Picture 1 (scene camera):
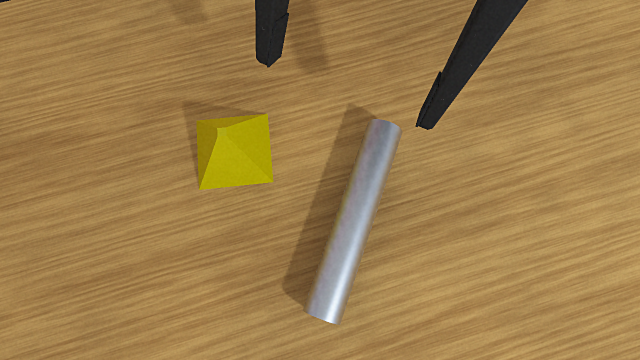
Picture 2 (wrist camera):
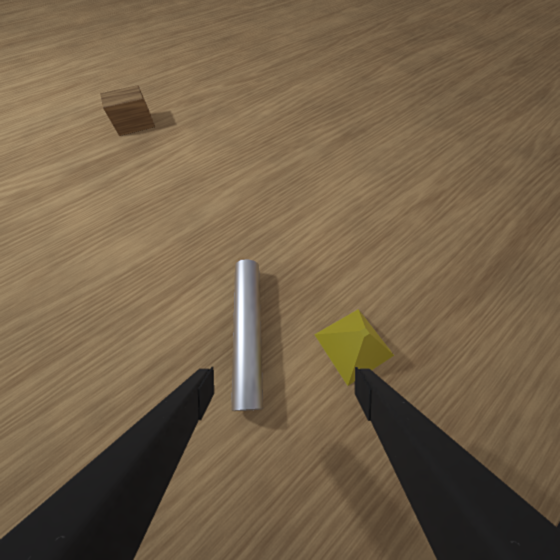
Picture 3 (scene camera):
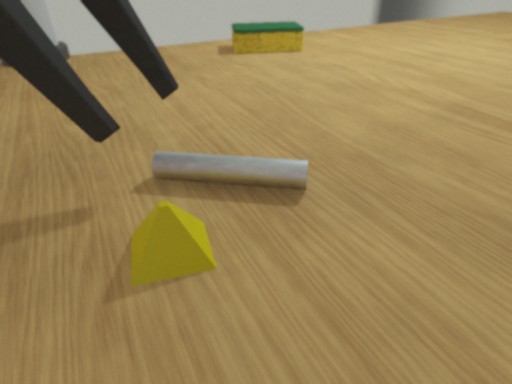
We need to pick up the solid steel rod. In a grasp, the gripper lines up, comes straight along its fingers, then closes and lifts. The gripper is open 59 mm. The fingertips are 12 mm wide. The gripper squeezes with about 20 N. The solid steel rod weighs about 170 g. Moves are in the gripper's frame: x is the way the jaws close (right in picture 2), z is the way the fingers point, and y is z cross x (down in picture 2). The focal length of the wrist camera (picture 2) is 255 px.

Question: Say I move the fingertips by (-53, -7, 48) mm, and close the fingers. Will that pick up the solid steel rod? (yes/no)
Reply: no

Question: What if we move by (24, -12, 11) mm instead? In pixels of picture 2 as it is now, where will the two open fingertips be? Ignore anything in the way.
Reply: (273, 342) and (402, 342)

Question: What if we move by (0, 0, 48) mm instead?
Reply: (235, 341) and (332, 341)

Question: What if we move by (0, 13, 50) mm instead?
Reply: (236, 359) and (331, 359)

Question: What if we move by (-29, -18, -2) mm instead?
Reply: (140, 339) and (285, 339)

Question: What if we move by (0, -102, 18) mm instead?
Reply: (217, 144) and (349, 143)

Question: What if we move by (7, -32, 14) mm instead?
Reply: (235, 300) and (363, 299)

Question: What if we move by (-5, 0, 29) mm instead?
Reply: (219, 353) and (330, 353)
